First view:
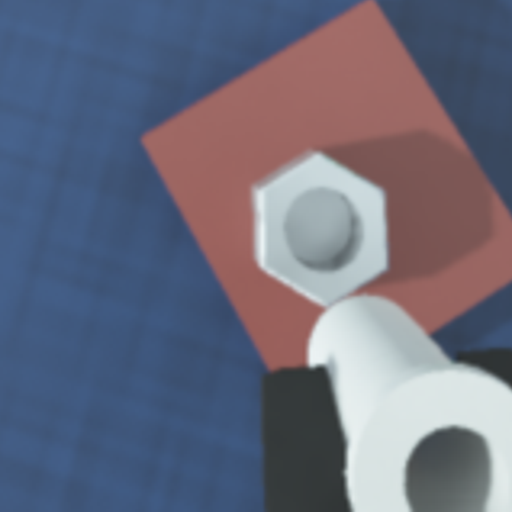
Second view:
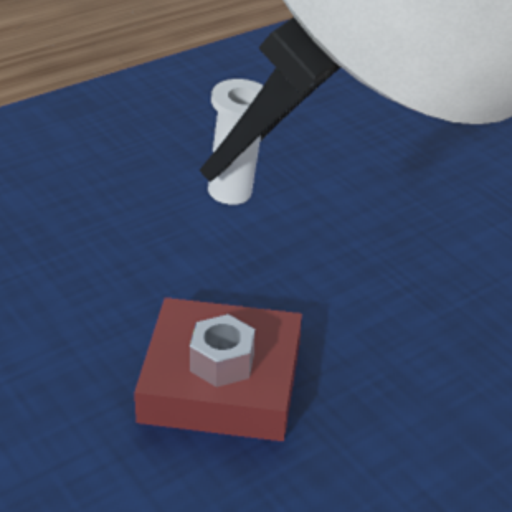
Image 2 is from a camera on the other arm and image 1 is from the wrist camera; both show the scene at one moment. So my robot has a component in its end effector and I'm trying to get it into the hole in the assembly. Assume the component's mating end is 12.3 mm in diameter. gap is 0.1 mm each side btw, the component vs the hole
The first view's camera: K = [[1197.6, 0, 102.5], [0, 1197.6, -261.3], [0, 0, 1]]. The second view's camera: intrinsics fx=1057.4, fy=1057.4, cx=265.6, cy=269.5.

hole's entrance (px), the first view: (323, 229)
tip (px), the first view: (367, 357)
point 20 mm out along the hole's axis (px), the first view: (344, 244)
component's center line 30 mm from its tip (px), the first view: (451, 476)
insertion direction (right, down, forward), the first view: [0.03, 0.28, 0.96]
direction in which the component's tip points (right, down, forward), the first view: [-0.01, 0.19, 0.98]
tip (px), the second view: (229, 190)
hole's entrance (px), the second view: (222, 336)
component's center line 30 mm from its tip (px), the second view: (242, 100)
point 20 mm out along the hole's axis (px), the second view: (223, 290)
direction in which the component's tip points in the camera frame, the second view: [-0.14, 0.74, 0.66]
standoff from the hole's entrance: 64.2 mm
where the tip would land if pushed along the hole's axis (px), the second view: (227, 353)
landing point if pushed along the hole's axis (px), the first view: (294, 271)
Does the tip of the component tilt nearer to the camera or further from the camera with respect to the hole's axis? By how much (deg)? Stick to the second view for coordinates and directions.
further, 2°
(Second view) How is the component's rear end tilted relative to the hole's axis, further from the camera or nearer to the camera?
nearer
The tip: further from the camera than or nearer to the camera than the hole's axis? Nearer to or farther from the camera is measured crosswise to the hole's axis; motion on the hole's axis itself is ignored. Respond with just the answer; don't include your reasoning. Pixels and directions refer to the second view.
nearer
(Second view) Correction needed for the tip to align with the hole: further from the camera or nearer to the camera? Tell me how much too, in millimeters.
further, 7.7 mm
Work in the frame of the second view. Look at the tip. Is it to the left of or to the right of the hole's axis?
right
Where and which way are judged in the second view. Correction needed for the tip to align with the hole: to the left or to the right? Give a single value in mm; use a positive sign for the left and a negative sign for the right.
1.6
